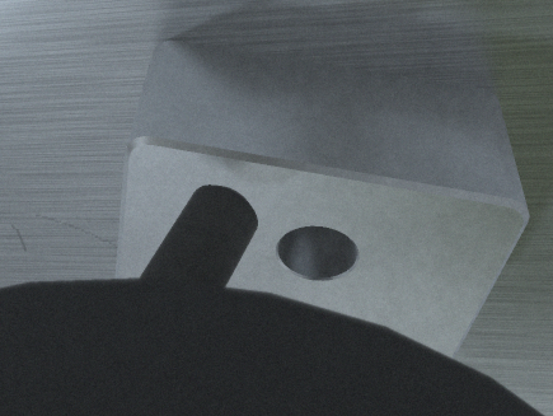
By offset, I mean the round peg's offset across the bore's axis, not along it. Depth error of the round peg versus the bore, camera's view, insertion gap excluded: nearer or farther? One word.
nearer

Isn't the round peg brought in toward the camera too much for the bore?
Yes

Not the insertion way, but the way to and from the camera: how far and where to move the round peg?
18 mm farther from the camera

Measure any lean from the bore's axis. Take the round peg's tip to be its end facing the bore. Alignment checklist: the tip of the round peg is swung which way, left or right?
right

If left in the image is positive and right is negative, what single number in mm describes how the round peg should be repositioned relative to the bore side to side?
-14 mm

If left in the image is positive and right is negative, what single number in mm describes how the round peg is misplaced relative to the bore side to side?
+14 mm

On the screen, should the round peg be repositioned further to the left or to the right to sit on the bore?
It should be repositioned further to the right.
